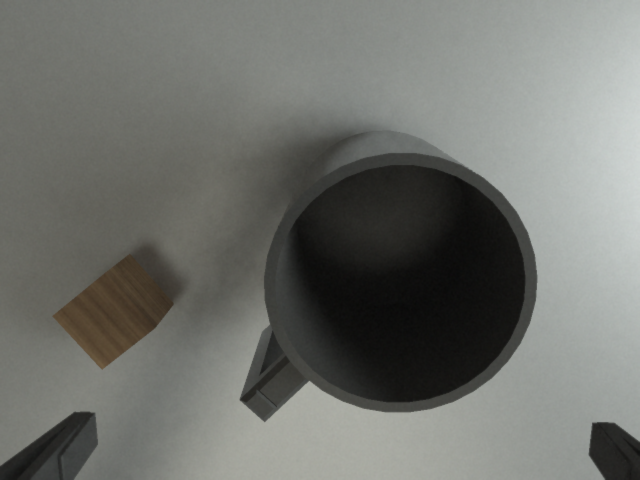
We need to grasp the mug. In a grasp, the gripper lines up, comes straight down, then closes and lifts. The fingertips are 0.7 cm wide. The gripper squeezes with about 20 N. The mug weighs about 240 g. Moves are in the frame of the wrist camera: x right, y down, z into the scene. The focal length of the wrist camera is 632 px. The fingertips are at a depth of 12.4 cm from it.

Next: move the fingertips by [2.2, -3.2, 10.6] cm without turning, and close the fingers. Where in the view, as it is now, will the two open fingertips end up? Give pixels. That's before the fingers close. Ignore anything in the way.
[257, 255] and [524, 258]

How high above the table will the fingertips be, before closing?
5.5 cm

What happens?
It's held firmly, and lifts cleanly.

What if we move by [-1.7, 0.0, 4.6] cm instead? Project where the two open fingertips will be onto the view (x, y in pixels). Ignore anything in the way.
[95, 377] and [453, 384]

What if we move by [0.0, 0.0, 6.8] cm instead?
[175, 361] and [493, 367]
